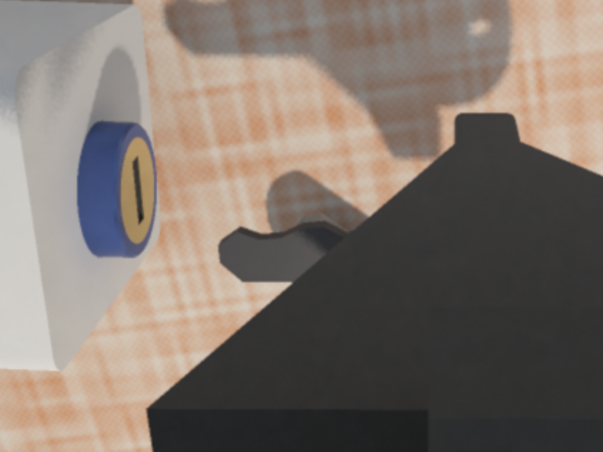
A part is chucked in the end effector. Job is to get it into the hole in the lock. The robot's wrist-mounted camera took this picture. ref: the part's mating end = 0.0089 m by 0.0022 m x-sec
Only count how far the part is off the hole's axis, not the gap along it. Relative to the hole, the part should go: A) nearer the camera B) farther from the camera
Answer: A
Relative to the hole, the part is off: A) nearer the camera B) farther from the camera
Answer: B
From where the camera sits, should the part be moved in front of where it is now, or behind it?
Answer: in front
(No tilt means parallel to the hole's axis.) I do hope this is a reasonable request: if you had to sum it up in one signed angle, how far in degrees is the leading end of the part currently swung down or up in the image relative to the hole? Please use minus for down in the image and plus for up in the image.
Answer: -2°
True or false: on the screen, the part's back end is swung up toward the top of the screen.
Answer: True
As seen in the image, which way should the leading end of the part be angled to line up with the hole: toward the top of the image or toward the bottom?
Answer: top
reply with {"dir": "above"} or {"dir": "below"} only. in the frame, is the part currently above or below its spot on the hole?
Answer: {"dir": "below"}
